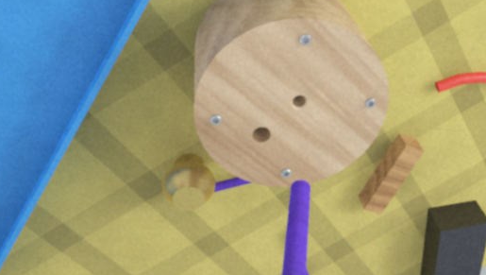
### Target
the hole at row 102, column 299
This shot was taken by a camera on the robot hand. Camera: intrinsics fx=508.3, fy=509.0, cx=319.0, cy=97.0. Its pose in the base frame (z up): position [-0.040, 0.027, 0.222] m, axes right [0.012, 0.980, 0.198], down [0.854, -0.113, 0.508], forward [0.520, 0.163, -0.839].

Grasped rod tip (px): (300, 187)
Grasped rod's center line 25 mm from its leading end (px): (294, 271)
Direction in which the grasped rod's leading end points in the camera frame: [0.02, -0.54, 0.84]
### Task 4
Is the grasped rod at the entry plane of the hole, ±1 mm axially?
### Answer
No
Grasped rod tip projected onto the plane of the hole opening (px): (269, 63)
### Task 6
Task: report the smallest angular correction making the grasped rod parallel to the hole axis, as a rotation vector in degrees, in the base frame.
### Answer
[-13, -1, 0]
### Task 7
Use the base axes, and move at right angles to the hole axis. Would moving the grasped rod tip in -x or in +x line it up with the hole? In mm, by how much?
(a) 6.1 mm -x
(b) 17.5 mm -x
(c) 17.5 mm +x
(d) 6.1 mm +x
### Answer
c
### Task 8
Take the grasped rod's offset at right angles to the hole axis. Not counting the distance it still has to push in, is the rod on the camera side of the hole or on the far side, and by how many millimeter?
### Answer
On the camera side, 19.2 mm.
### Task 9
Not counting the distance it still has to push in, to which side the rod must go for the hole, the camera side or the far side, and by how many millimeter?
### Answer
To the far side, 19.2 mm.
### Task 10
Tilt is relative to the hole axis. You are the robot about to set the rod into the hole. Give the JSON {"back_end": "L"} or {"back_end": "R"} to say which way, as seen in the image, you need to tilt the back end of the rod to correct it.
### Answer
{"back_end": "R"}
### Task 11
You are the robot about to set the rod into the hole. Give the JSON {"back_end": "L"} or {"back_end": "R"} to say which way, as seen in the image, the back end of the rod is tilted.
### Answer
{"back_end": "L"}
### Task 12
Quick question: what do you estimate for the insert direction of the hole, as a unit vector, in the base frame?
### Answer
[0.00, 0.00, -1.00]
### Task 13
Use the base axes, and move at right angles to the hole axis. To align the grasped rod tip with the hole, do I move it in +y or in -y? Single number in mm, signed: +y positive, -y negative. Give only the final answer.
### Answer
10.3
